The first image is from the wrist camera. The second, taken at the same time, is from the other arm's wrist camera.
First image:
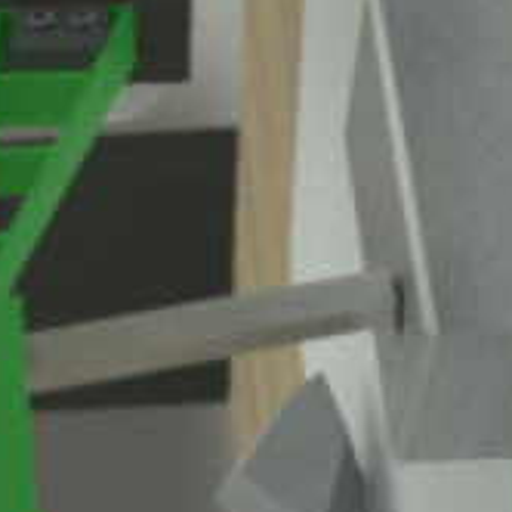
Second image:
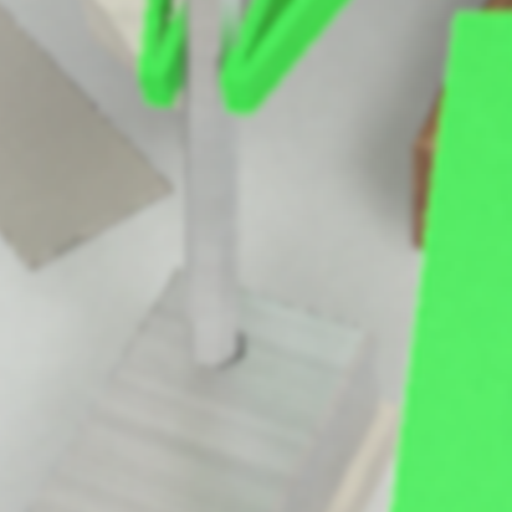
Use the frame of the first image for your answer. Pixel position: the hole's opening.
x=398, y=306
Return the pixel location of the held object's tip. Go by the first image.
x=391, y=296
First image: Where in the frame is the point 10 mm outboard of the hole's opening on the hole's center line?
x=302, y=311
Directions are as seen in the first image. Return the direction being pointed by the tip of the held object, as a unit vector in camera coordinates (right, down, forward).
[0.98, -0.18, 0.01]
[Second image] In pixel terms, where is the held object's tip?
x=212, y=351
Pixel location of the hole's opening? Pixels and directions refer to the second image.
x=218, y=345
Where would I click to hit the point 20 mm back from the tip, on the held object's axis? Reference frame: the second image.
x=211, y=224
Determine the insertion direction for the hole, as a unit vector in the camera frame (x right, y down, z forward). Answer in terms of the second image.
[-0.05, 0.65, 0.76]
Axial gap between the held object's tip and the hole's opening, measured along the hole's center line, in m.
0.0006 m
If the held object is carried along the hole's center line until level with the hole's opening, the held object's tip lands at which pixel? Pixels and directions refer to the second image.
x=212, y=354
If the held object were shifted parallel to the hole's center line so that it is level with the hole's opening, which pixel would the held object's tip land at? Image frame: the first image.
x=396, y=295
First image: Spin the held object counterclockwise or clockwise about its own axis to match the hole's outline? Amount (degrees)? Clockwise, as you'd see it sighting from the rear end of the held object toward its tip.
13 degrees clockwise
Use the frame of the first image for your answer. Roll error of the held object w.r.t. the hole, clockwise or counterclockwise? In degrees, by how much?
13 degrees counterclockwise
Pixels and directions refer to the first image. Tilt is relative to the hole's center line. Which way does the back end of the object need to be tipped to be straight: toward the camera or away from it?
The back end needs to be tipped away from the camera.
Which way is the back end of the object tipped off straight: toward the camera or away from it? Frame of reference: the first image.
The back end is tipped toward the camera.
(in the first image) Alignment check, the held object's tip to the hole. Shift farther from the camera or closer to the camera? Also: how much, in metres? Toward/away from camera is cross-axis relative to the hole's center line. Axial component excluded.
0.0007 m closer
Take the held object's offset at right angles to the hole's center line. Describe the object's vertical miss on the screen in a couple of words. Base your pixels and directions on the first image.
Too far up
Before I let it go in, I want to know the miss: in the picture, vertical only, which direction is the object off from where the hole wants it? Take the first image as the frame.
Up
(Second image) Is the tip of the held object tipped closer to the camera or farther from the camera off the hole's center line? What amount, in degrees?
8 degrees closer
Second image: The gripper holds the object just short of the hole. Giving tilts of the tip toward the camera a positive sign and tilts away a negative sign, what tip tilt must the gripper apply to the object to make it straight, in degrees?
-8°
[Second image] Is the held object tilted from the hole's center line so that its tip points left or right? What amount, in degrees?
5 degrees left
